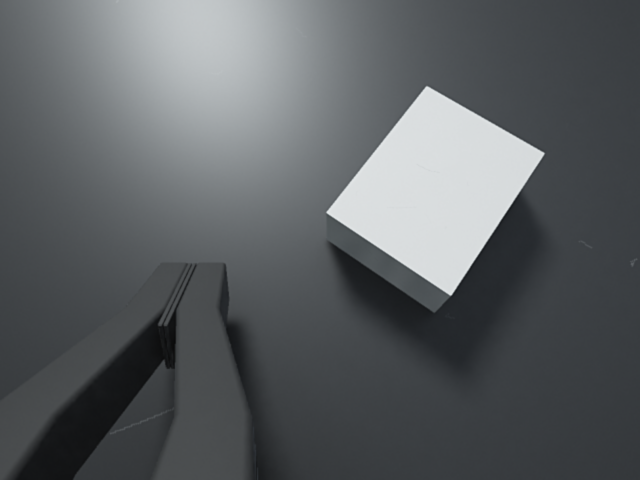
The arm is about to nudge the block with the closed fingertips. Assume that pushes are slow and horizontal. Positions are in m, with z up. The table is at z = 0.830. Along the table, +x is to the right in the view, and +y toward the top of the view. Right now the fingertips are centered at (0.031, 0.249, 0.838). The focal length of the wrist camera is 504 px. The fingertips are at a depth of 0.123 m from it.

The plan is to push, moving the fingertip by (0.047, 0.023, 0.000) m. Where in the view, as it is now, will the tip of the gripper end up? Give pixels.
(383, 198)

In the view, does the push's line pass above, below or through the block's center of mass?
Above it

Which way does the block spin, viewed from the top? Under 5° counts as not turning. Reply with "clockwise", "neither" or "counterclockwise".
clockwise

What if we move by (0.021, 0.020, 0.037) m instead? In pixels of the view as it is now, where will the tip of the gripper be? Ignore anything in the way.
(267, 126)
